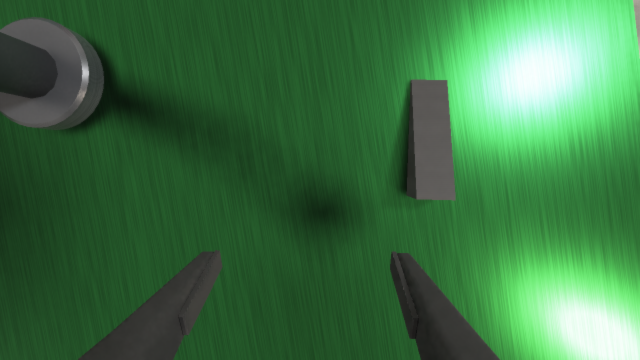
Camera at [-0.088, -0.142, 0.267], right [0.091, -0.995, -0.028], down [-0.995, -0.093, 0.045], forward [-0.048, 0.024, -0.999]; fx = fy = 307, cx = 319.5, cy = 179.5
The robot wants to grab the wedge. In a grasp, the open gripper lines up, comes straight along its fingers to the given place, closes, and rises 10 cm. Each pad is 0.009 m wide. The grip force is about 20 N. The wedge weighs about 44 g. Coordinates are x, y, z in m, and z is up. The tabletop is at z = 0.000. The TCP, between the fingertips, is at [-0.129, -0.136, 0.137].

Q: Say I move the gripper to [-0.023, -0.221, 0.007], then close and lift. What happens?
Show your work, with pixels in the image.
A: Open fingertips: [386, 97] and [475, 96]
Their height above the table: 0.007 m
Way in: clear.
The fingers overlap it by 0.003 m from their tips.
Width at the pads: 0.029 m
Once gripped, the pads press on it head-on.
Weight: about 44 g
Center of mass: [429, 154]
The pads can hold that.
Answer: It's held firmly, and lifts cleanly.
